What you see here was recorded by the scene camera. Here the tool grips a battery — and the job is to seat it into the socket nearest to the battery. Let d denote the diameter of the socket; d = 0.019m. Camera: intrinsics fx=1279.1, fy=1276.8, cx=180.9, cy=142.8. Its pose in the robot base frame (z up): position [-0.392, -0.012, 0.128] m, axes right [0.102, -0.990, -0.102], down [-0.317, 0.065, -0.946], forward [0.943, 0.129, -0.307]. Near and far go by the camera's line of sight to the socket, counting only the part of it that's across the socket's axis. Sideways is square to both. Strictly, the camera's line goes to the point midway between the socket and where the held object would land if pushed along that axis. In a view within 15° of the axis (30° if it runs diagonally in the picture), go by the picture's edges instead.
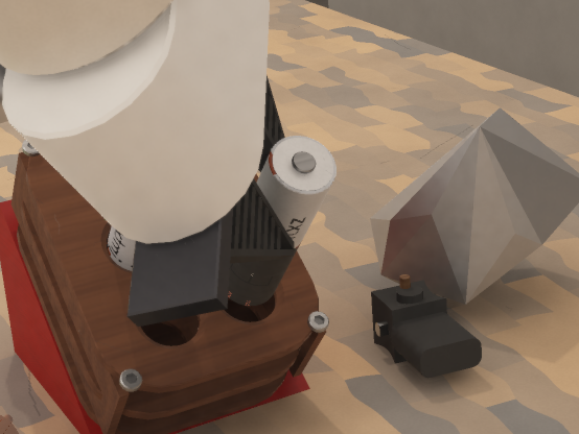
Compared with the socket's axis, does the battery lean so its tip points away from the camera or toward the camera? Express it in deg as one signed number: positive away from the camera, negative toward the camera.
2
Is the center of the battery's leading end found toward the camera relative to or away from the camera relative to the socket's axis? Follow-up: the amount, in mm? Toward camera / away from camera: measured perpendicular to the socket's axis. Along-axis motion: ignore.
toward, 2.0 mm
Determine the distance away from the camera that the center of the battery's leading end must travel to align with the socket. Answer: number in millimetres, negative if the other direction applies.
2.0
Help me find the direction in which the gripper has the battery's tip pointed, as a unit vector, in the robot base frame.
[0.57, 0.32, -0.75]
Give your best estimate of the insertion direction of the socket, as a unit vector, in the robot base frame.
[0.55, 0.32, -0.77]
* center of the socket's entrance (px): (248, 291)
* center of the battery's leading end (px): (246, 279)
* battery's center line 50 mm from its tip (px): (288, 193)
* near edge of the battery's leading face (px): (235, 303)
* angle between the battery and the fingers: 39°
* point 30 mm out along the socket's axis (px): (271, 241)
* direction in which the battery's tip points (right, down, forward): [-0.18, 0.55, 0.81]
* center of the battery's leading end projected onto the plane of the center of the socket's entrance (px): (240, 293)
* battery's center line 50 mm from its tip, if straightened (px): (288, 188)
